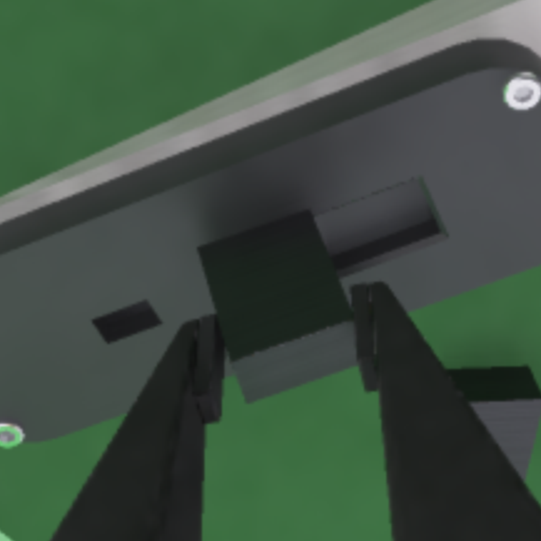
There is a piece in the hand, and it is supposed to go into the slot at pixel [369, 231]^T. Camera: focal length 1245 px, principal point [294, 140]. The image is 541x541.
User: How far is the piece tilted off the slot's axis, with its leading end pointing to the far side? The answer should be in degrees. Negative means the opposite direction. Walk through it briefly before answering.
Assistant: Leading end at [260, 249]
20 mm back along its center line: [294, 345]
If it were straight, that would be at [266, 340]
The difference has a component of 10.2 px to the far side
At about 5.51 px/mm, that's 10.2 / 5.51 = 1.9 mm
Its tail end leans asin(1.9 / 20) = 5° that way, so its leading end points to the near side
Answer: -5

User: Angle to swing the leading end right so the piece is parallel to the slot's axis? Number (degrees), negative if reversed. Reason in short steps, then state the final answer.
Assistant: Leading end at [260, 249]
20 mm back along its center line: [294, 345]
If it were straight, that would be at [266, 340]
The difference has a component of 26.6 px right
At about 7.36 px/mm, that's 26.6 / 7.36 = 3.6 mm
Its tail end leans asin(3.6 / 20) = 10° that way, so its leading end points left
Answer: +10

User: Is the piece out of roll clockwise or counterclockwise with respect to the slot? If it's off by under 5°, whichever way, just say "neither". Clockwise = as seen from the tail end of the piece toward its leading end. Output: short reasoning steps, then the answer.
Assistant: Across its leading end, its midline runs from [204, 268] to [315, 230]
Matched to the slot, that would run from [207, 274] to [313, 223]
So it's rolled about 10° clockwise
Answer: Clockwise

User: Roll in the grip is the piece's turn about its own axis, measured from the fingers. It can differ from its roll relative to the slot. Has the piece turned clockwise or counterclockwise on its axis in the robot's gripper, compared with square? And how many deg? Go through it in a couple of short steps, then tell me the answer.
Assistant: Across its leading end, its midline runs from [204, 268] to [315, 230]
Square in the fingers, that would run from [204, 268] to [315, 229]
So it's rolled about 1° clockwise
Answer: Clockwise, 1°

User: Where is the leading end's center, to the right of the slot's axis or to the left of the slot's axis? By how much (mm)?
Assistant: Left, 16.6 mm

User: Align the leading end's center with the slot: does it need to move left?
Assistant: No
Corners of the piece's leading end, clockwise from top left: [196, 247], [309, 208], [321, 251], [212, 288]
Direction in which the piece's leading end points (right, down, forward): [-0.25, -0.59, 0.77]
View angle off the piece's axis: 44°
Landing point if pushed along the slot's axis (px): [259, 236]
